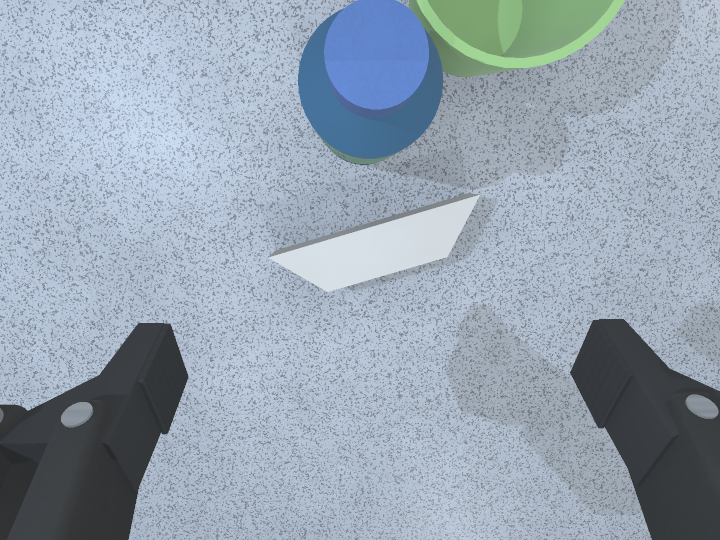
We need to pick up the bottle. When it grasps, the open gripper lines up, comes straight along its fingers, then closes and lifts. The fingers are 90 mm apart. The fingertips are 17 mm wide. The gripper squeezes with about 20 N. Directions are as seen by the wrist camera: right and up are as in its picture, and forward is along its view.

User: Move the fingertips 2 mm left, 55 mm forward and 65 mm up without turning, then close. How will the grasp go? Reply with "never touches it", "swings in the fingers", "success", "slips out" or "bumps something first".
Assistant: slips out

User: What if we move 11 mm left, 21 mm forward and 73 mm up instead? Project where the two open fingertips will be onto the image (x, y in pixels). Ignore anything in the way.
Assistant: (172, 67) and (503, 68)

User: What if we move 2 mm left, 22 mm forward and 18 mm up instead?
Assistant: (204, 268) and (533, 266)

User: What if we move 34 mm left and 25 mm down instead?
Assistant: (28, 462) and (430, 456)
